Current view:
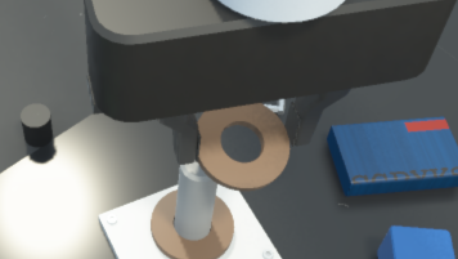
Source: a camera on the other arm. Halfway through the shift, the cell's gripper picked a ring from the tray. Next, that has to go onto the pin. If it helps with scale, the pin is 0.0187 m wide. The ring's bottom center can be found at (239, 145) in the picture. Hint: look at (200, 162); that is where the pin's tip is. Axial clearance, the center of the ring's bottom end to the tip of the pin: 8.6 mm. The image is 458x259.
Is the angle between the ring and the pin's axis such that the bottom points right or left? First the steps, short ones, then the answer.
Bottom at (239, 145)
10 mm back along its center line: (245, 137)
If it were straight, that would be at (242, 132)
The difference has a component of 3.8 px right
At about 2.29 px/mm, that's 3.8 / 2.29 = 1.7 mm
Its tail end leans asin(1.7 / 10) = 10° that way, so its bottom points left
=> left
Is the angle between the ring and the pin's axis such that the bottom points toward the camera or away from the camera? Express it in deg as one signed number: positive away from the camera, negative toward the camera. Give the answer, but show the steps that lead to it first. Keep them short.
Bottom at (239, 145)
10 mm back along its center line: (245, 137)
If it were straight, that would be at (242, 132)
The difference has a component of 4.1 px toward the camera
At about 1.81 px/mm, that's 4.1 / 1.81 = 2.3 mm
Its tail end leans asin(2.3 / 10) = 13° that way, so its bottom points away from the camera
=> 13
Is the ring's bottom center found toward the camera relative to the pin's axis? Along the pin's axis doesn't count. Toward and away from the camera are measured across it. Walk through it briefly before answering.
Bottom at (239, 145), pin at (200, 162)
Gap along the axis ≈ 8.6 mm
Pushed straight on, it lands at (237, 156)
Its miss has a component of 12.7 px away from the camera
Scale that way ≈ 1.78 px/mm
Offset = 12.7 / 1.78 = 7.1 mm
=> no
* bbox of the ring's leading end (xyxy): [192, 101, 285, 191]
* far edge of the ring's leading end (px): (248, 103)
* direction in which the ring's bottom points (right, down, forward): [-0.10, 0.40, 0.91]
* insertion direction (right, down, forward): [0.01, 0.62, 0.78]
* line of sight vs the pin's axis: 34°
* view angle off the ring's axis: 25°
